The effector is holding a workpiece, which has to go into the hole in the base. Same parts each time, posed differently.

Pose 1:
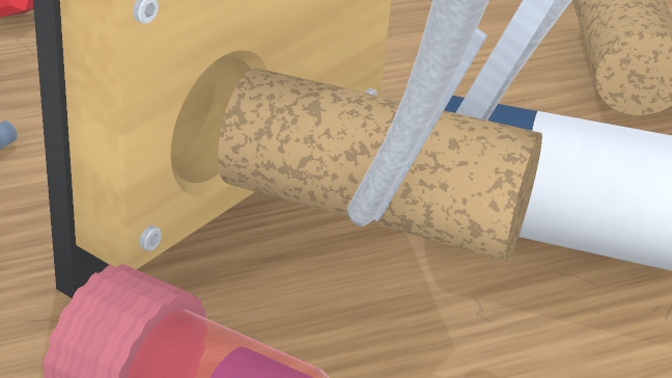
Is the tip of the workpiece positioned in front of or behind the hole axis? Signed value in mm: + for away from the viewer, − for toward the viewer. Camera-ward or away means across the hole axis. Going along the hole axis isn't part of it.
2
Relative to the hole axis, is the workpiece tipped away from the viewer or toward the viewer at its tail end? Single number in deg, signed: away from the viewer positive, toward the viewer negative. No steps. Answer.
12.2
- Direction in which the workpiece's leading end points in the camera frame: [-0.89, -0.24, 0.39]

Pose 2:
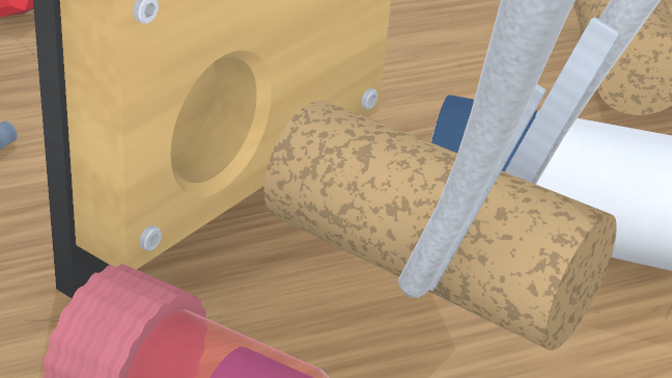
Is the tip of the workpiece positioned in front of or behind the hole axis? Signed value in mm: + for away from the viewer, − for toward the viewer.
0
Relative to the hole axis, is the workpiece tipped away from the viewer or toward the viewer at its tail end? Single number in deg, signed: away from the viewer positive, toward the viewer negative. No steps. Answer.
0.0
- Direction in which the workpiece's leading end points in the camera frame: [-0.74, -0.36, 0.57]

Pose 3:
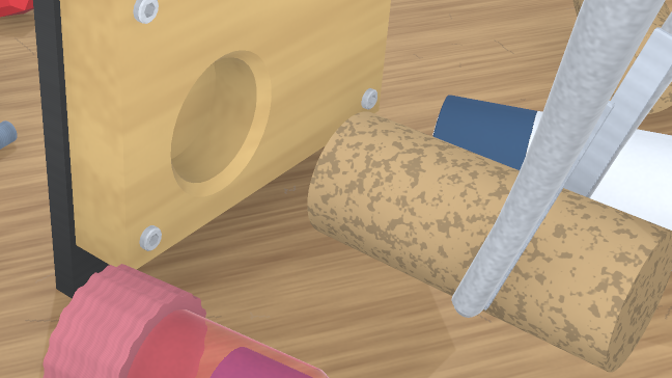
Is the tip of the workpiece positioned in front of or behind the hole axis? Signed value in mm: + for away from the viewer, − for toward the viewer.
0
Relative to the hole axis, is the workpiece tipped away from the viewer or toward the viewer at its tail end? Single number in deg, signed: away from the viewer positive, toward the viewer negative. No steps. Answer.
-0.2
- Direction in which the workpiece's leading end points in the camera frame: [-0.74, -0.36, 0.57]

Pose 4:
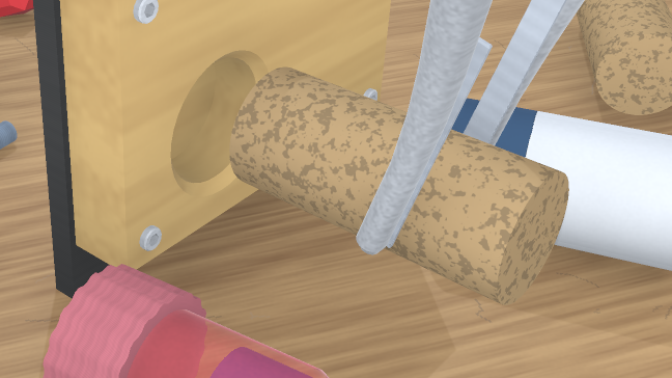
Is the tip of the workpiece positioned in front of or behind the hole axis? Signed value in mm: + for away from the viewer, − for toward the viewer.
-1
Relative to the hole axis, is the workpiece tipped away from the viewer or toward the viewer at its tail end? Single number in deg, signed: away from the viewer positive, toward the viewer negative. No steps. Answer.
0.0
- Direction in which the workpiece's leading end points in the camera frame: [-0.74, -0.36, 0.57]

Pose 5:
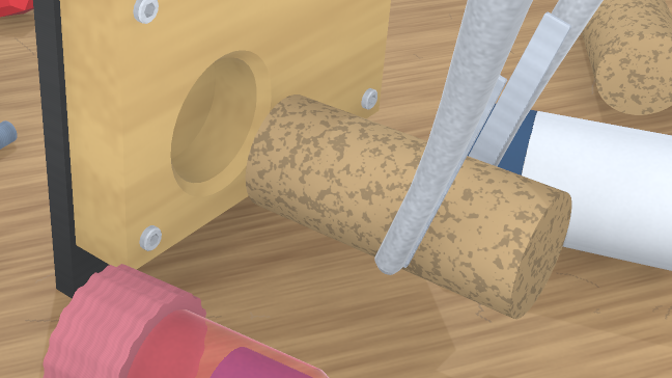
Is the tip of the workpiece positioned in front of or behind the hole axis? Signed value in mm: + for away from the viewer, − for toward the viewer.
8
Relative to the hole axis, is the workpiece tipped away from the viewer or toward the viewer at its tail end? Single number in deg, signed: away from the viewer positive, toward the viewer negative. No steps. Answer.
2.5
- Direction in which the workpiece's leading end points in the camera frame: [-0.77, -0.34, 0.54]

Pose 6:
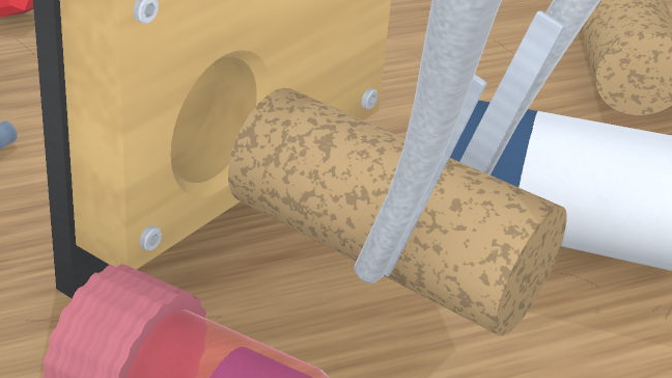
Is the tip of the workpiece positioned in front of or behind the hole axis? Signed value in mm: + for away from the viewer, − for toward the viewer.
0
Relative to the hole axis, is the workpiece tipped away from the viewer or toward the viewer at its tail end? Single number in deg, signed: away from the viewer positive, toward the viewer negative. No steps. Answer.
2.5
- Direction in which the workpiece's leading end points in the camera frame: [-0.75, -0.39, 0.53]

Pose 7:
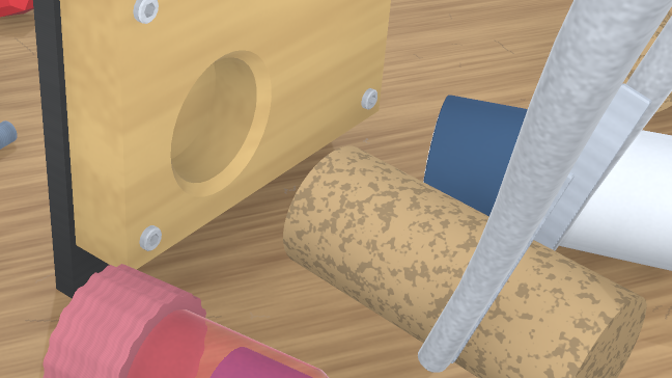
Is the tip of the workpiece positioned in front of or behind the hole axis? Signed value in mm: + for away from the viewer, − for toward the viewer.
-1
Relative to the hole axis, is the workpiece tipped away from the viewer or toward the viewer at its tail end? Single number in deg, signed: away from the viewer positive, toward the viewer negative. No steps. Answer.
-1.8
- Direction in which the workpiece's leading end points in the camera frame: [-0.69, -0.42, 0.59]

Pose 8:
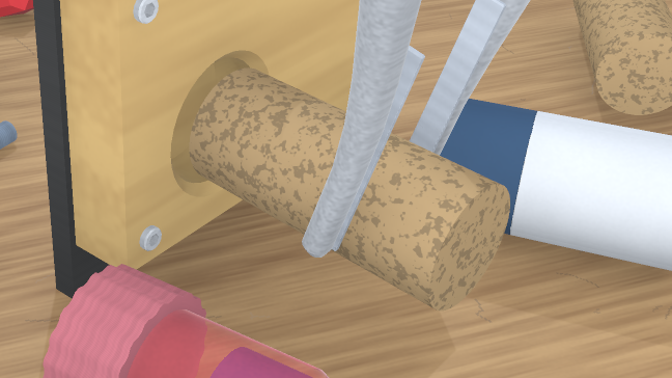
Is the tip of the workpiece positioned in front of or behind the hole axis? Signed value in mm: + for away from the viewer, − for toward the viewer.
0
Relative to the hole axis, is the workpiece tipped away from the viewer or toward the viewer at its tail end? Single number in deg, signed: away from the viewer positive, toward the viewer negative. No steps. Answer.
-1.5
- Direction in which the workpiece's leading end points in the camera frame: [-0.70, -0.40, 0.59]
